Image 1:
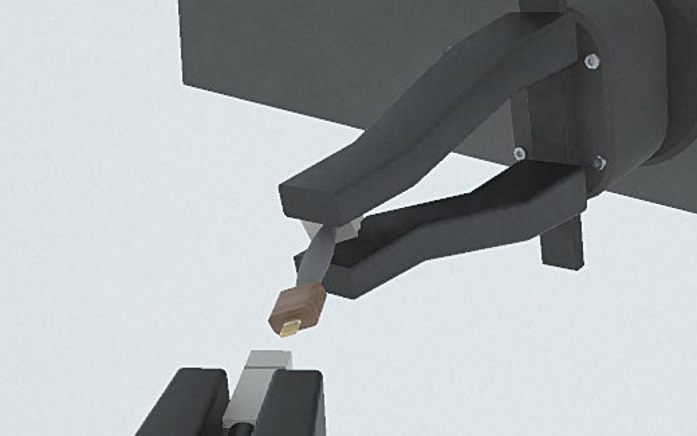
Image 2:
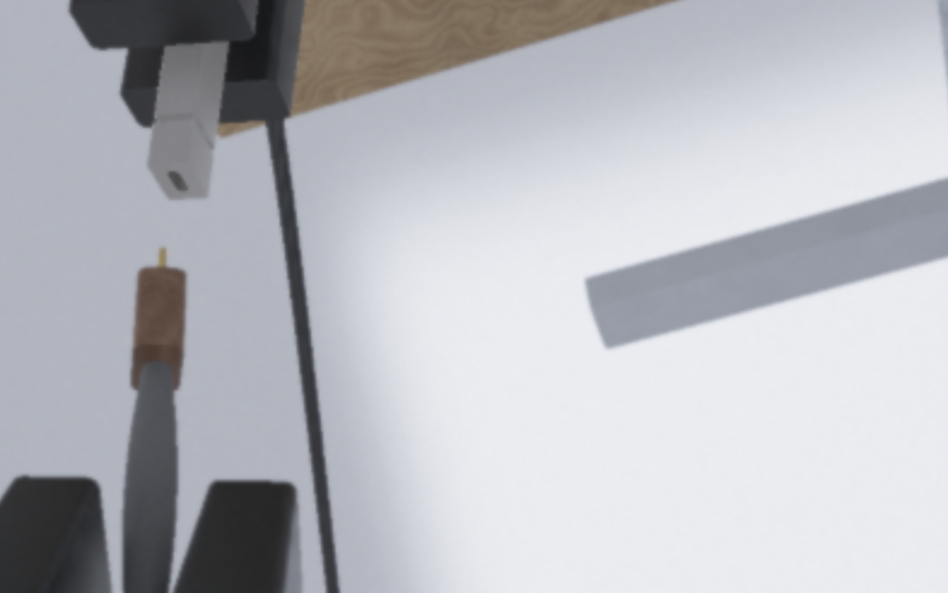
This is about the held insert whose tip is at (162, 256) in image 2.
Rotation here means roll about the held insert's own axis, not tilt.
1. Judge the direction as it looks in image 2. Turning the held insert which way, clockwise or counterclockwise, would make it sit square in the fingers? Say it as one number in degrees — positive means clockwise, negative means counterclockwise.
-13.6
